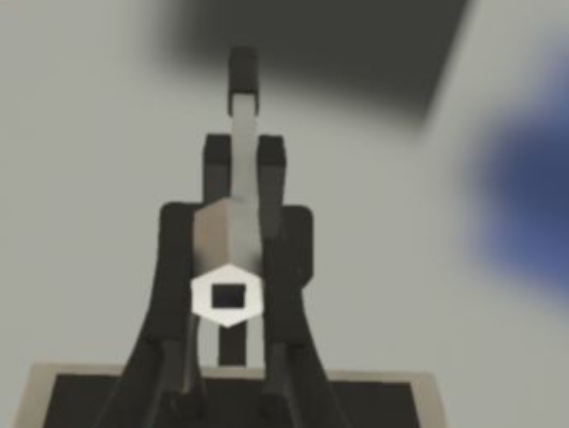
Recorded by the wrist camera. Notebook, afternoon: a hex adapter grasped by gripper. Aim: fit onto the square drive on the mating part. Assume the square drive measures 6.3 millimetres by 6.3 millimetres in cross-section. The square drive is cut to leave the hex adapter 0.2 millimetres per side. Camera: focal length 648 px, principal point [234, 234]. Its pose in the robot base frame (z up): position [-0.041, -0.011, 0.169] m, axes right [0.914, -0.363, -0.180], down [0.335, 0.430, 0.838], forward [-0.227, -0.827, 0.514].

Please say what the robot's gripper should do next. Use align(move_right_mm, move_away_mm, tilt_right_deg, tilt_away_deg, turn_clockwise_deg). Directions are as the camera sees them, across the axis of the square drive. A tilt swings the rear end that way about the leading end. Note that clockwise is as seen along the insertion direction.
align(4.0, -1.0, -2, 0, 0)
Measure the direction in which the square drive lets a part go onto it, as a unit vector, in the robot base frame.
[-0.37, -0.92, -0.07]
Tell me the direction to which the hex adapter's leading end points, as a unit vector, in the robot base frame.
[-0.41, -0.91, -0.07]
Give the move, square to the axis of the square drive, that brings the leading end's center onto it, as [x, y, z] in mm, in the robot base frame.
[3.5, -1.3, -1.7]
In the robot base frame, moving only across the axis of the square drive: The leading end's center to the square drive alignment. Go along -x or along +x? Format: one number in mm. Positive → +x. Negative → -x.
3.5
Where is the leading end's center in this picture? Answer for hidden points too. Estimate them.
[225, 226]
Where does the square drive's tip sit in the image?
[244, 207]
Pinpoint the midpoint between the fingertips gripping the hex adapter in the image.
[228, 261]
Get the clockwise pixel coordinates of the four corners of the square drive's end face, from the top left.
[230, 195], [258, 195], [257, 219], [229, 218]
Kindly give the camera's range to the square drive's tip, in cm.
14.6 cm
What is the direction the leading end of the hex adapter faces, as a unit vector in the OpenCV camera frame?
[-0.03, -0.59, 0.81]
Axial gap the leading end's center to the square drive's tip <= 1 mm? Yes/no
no
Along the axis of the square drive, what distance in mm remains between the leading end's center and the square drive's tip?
6.2 mm
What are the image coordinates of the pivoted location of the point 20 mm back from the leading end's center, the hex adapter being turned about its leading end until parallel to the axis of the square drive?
[223, 286]
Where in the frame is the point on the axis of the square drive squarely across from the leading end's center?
[244, 223]
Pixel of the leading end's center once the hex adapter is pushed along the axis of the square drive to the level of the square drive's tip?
[226, 210]
